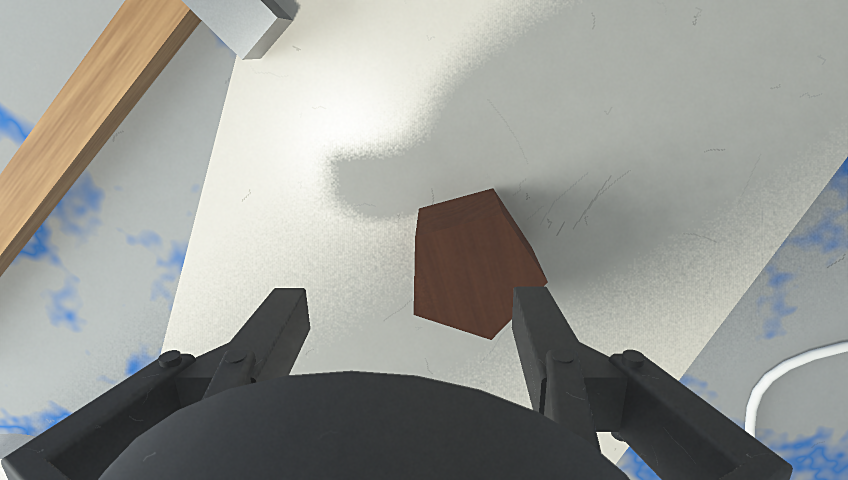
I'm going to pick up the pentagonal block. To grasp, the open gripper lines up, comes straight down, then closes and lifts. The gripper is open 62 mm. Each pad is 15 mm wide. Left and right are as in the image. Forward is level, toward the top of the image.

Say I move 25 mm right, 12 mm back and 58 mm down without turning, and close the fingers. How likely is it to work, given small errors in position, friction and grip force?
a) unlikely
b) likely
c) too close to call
b

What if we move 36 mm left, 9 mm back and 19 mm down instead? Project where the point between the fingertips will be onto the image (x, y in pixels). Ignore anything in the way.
[309, 302]

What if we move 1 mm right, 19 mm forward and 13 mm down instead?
[415, 234]

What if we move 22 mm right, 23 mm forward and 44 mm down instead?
[476, 195]

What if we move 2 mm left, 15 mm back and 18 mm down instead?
[408, 320]
